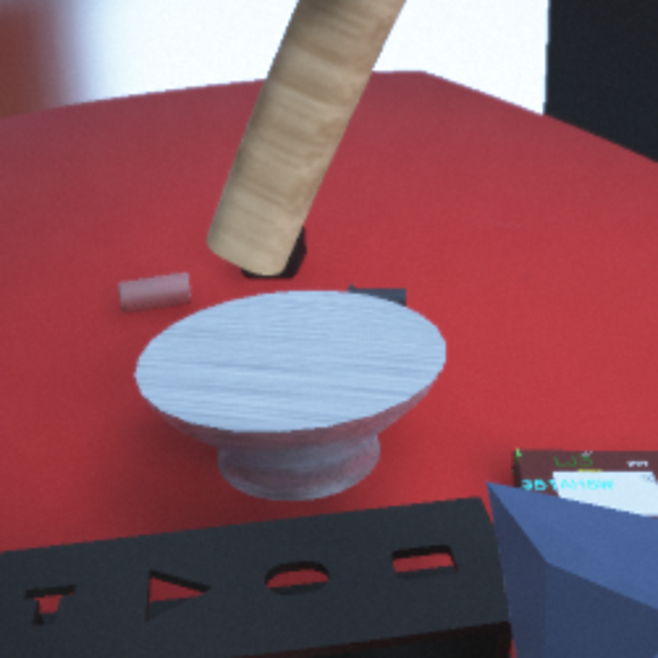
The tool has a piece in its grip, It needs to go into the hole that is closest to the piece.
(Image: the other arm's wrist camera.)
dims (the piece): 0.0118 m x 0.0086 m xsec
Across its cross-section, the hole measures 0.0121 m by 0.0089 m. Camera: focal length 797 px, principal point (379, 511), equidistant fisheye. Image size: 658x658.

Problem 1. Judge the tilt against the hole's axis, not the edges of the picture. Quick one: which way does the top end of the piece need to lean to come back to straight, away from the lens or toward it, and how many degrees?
Away from the lens, 14°
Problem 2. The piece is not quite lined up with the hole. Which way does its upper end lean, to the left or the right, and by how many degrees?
To the right, 22°
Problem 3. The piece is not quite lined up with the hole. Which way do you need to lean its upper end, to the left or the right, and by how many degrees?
To the left, 22°
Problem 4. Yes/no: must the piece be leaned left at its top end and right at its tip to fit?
yes
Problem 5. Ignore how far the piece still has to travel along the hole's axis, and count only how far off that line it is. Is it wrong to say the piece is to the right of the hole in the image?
Yes
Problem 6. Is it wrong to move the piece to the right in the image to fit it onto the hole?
No
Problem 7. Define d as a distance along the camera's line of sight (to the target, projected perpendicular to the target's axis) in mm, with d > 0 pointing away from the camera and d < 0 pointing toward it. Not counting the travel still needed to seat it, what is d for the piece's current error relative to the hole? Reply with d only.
-3.1
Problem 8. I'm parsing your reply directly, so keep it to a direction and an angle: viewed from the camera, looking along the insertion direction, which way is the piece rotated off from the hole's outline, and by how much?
clockwise 24°
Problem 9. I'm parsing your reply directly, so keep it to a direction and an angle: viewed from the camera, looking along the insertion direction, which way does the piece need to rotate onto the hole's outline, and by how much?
counterclockwise 24°
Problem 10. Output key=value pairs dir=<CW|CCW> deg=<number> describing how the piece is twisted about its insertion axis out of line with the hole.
dir=CW deg=24
